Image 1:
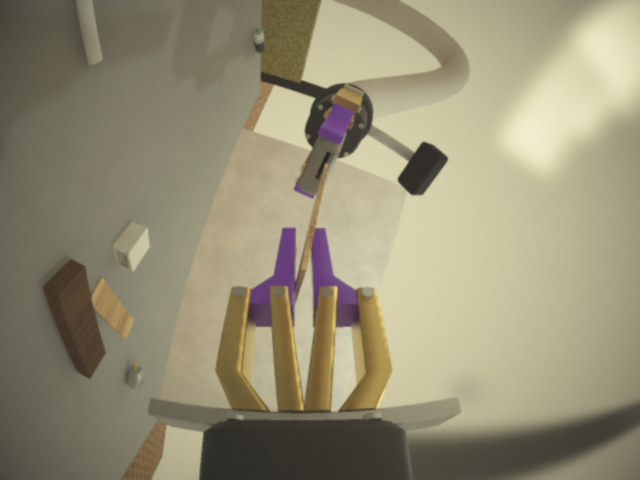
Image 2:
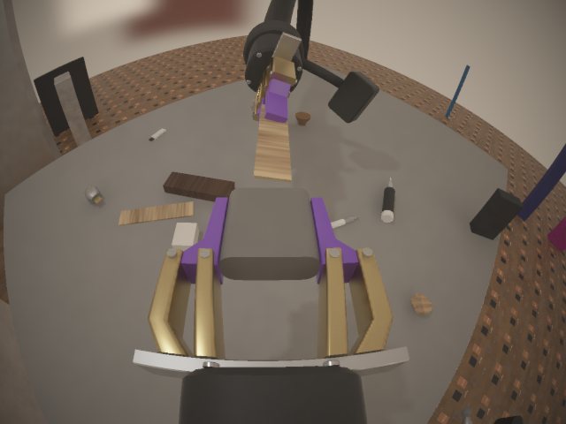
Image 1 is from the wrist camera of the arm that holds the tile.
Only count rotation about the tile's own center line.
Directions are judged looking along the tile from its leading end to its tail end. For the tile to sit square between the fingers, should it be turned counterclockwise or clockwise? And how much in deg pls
12° clockwise
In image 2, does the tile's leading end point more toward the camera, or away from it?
toward
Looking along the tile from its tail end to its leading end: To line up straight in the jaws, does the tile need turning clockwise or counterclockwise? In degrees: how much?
12° counterclockwise
